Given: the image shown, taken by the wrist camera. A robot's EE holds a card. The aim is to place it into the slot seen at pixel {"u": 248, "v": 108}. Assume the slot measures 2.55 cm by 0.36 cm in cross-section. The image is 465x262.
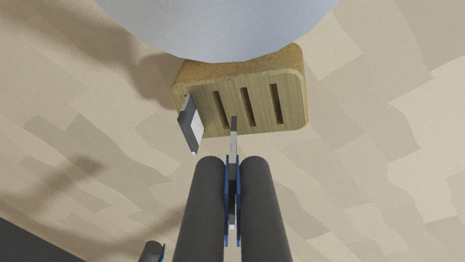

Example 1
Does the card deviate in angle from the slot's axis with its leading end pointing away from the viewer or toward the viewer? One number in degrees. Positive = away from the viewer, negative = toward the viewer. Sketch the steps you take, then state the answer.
If it were straight, the card would be seen about 44° from end-on
It's seen about 40° from end-on
Its tail end leans 44 - 40 = 4° toward the viewer, so its leading end points away from the viewer
Answer: 4

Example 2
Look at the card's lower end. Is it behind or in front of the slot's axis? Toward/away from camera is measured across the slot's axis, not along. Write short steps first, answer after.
Leading end at [234, 140], slot at [248, 108]
Gap along the axis ≈ 40.4 mm
Pushed straight in, it lands at [244, 83]
Its miss has a component of 24.0 px toward the viewer
Scale that way ≈ 1.64 px/mm
Offset = 24.0 / 1.64 = 14.6 mm
Answer: In front

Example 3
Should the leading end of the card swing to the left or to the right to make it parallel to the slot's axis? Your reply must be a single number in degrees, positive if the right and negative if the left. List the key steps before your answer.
Leading end at [234, 140]
30 mm back along its center line: [232, 201]
If it were straight, that would be at [222, 204]
The difference has a component of 9.1 px to the right
At about 3.13 px/mm, that's 9.1 / 3.13 = 2.9 mm
Its tail end leans asin(2.9 / 30) = 6° that way, so its leading end points to the left
Answer: 6

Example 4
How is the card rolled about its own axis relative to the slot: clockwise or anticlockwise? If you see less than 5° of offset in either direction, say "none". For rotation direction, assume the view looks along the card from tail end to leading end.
Clockwise

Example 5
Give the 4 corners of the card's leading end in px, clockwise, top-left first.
[231, 115], [237, 115], [236, 163], [231, 163]

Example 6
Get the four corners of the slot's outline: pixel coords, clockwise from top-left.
[239, 87], [246, 86], [256, 126], [249, 127]

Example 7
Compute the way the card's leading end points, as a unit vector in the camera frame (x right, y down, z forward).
[0.03, -0.62, 0.79]

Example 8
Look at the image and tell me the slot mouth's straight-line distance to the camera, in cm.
16.6 cm
